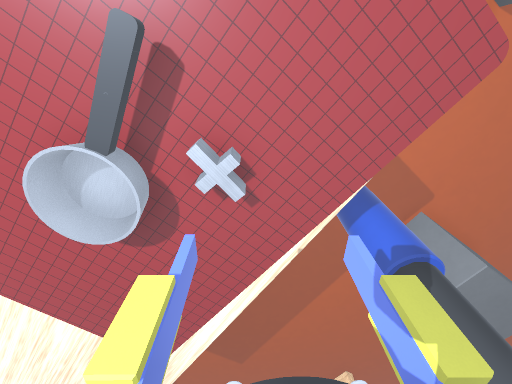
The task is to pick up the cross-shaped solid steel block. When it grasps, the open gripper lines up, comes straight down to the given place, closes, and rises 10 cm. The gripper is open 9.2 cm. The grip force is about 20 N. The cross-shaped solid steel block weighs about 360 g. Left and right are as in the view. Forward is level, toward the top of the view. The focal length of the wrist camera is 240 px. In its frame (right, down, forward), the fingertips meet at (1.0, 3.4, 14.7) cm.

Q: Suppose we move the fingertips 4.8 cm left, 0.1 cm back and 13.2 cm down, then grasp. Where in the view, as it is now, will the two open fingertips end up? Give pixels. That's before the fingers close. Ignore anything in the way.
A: (177, 170) and (260, 171)

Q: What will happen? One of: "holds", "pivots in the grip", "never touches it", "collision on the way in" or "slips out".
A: holds

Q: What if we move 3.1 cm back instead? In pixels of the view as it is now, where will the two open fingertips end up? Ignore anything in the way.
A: (201, 284) and (338, 284)

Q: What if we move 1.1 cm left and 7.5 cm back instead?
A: (192, 327) and (315, 327)

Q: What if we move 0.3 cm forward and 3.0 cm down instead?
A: (204, 216) and (332, 217)

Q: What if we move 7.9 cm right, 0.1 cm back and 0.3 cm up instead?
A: (327, 249) and (476, 250)
